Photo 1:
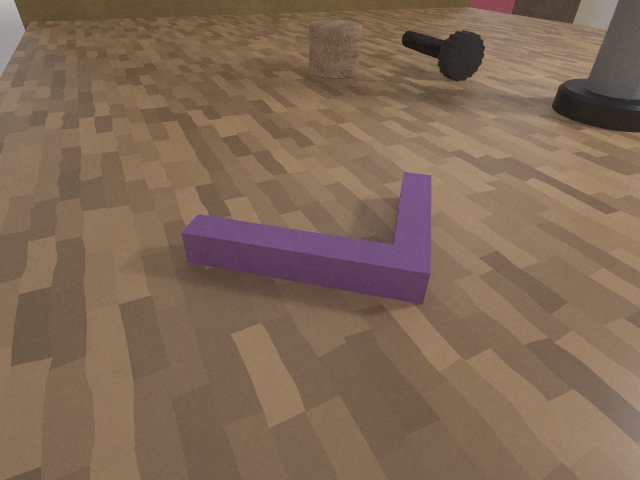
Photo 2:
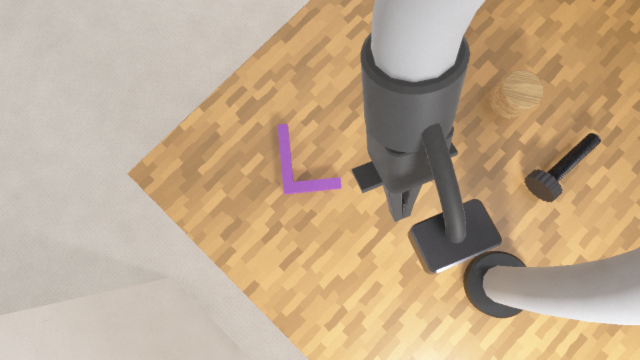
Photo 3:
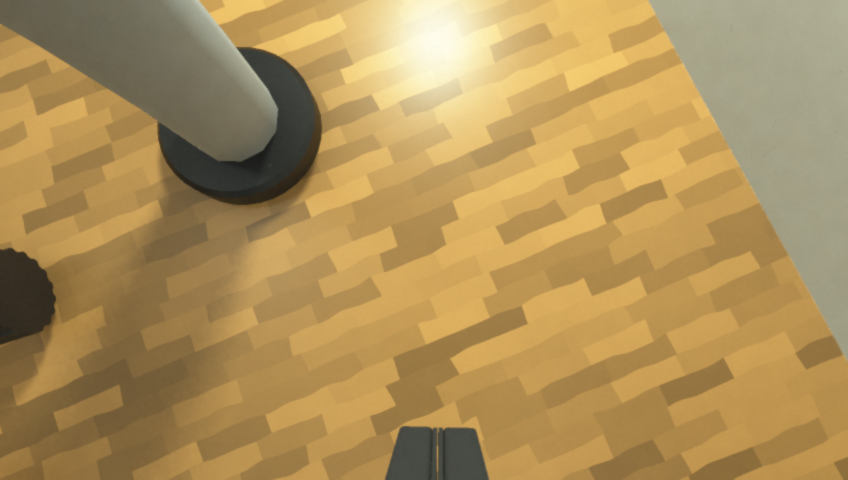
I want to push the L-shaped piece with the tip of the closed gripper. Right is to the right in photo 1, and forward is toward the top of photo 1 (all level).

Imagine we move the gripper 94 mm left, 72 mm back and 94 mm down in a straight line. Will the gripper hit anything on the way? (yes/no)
no
